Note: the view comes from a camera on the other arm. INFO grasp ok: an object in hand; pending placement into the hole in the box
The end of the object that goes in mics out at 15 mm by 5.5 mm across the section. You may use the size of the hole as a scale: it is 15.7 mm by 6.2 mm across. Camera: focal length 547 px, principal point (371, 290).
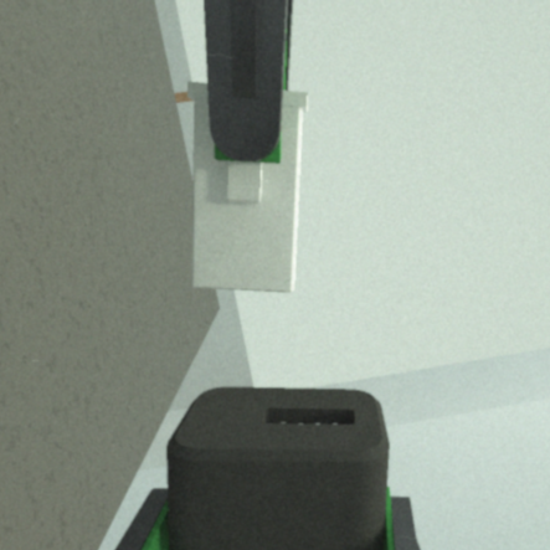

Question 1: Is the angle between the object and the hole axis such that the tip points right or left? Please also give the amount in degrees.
Left, 1 degree
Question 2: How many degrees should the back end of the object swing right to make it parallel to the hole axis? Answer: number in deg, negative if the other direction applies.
-1
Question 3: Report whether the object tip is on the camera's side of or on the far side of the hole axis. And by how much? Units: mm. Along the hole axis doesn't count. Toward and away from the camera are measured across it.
Camera's side, 4 mm
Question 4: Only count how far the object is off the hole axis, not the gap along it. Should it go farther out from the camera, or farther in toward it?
Farther out from the camera, 4 mm.
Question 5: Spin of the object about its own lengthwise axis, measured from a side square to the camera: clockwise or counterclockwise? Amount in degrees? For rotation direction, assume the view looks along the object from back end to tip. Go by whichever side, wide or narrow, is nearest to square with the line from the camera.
Clockwise, 7 degrees
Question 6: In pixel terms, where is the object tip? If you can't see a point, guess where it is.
(244, 287)
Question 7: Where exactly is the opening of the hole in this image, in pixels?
(309, 416)
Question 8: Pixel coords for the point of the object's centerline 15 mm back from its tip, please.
(247, 188)
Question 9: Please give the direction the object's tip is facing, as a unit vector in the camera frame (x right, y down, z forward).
[-0.07, 0.98, 0.18]
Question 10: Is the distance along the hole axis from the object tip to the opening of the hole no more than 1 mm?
No
